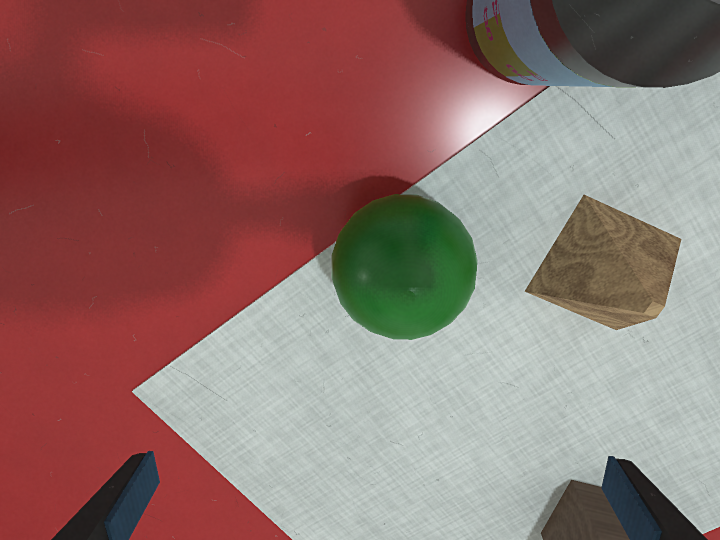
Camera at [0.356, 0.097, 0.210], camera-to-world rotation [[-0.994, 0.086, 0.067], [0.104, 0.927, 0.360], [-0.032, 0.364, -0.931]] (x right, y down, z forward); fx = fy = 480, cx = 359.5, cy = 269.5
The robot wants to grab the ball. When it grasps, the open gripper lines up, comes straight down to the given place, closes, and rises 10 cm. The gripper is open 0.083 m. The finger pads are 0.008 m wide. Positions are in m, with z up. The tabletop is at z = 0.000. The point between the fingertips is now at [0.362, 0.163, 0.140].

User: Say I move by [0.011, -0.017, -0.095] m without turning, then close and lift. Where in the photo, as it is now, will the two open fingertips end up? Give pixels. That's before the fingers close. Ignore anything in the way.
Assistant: [227, 234] and [458, 233]

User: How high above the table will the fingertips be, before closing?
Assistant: 0.045 m

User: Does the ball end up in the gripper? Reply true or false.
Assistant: false
